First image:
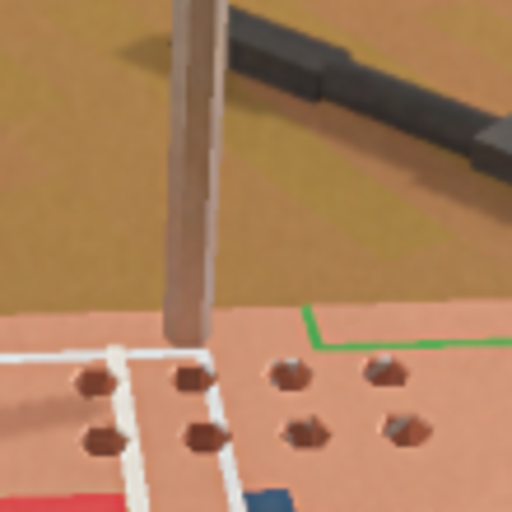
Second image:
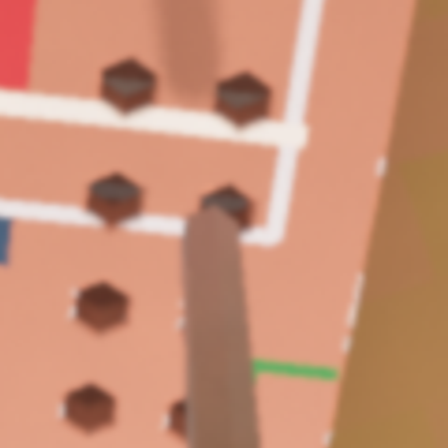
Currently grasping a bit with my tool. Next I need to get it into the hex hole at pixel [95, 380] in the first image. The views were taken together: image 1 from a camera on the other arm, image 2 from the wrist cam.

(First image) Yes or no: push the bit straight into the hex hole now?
No. Shift the bit 8.8 mm left. Then push it straight in.
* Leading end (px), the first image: (186, 338)
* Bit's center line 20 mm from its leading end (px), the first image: (194, 163)
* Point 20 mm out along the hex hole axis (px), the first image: (99, 213)
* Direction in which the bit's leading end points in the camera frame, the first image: [0.02, 0.85, 0.53]
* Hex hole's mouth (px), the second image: (242, 100)
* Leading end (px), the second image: (209, 231)
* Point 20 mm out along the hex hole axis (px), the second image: (255, 205)
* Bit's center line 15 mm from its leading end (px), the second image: (215, 320)
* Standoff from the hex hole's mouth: 6.2 mm
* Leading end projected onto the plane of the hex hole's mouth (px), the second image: (207, 199)
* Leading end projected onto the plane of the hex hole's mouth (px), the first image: (184, 388)
